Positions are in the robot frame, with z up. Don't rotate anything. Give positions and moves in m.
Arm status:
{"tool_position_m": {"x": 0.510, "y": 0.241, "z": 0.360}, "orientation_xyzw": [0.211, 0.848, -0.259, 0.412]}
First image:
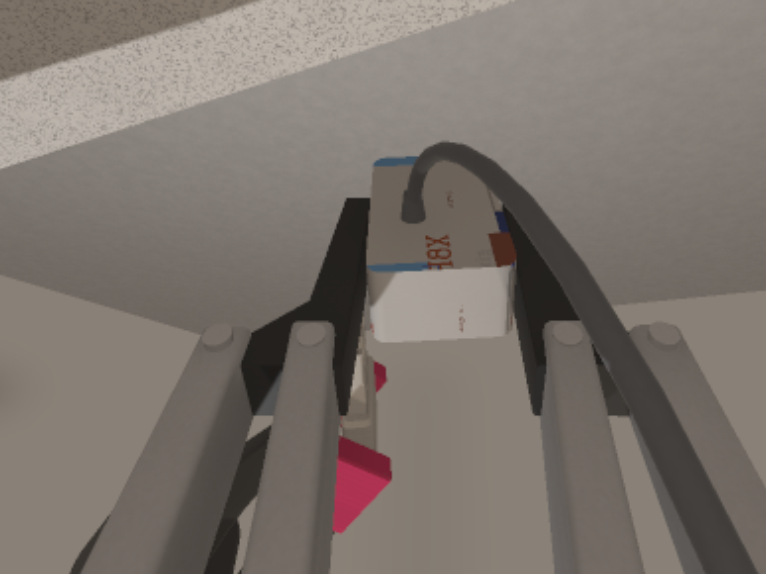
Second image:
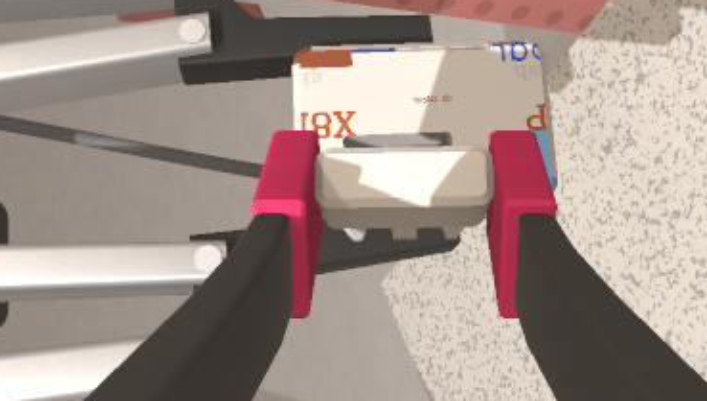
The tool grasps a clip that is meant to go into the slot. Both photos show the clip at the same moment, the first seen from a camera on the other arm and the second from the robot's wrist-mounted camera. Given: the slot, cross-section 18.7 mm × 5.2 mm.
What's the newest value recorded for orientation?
[0.211, 0.848, -0.259, 0.412]
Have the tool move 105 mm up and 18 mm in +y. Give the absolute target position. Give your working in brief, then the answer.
Now at {"x": 0.510, "y": 0.241, "z": 0.360}
Move by {"x": 0.000, "y": 0.018, "z": 0.105}
x: 0.510 + 0.000 = 0.510
y: 0.241 + 0.018 = 0.259
z: 0.360 + 0.105 = 0.465
So: {"x": 0.510, "y": 0.259, "z": 0.465}
